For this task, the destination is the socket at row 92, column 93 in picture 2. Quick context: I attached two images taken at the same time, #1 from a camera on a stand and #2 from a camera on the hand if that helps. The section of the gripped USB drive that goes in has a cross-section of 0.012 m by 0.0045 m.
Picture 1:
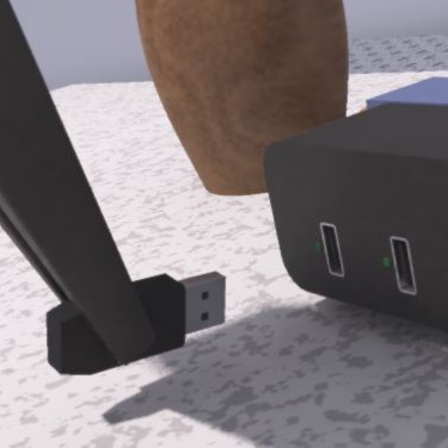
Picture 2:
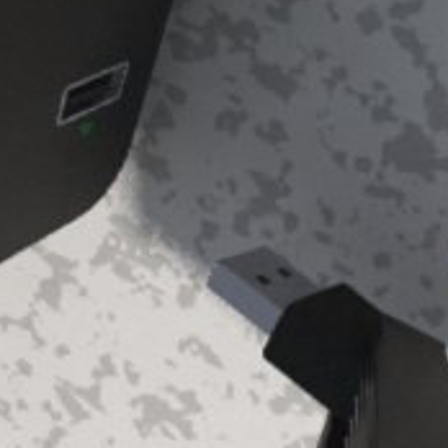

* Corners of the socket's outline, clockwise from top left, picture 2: [67, 89], [126, 63], [118, 95], [59, 122]

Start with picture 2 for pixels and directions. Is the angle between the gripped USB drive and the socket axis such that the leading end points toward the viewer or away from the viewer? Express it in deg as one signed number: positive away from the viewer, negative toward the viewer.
6

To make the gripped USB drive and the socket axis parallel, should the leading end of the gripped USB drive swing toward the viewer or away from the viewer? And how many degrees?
Toward, 6 degrees

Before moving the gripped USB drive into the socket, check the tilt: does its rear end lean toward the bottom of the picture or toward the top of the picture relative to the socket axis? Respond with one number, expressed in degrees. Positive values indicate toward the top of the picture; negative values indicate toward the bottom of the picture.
-5

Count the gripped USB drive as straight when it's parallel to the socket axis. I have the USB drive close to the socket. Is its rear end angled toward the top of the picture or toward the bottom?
Bottom
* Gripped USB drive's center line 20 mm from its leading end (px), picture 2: [347, 353]
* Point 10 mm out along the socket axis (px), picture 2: [159, 134]

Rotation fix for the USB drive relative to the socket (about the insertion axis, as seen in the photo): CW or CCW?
CCW

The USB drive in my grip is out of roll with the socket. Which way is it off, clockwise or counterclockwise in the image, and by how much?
Clockwise, by 10°.

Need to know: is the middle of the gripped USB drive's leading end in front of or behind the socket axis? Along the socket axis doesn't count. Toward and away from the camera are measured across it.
Behind

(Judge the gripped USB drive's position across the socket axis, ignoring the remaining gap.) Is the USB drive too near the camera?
No
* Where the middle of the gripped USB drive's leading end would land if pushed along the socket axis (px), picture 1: [298, 261]
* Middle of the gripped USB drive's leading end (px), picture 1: [220, 296]
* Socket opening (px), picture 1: [332, 249]
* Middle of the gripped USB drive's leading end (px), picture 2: [235, 264]
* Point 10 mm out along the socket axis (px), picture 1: [299, 264]
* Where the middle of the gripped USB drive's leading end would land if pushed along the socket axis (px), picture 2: [93, 174]
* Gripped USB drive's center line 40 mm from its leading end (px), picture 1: [57, 342]

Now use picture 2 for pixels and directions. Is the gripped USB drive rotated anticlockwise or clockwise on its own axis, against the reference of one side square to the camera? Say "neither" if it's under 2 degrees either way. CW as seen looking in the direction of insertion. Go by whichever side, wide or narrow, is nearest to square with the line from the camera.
Anticlockwise

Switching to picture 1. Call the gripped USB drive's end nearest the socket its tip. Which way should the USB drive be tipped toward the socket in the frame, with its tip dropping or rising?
rising

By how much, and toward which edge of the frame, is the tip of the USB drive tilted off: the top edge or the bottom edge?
8° toward the bottom edge
